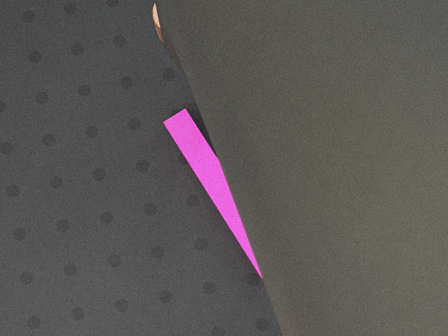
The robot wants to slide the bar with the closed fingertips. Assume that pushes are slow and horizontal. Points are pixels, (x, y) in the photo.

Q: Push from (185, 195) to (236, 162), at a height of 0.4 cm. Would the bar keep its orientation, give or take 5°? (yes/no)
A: no
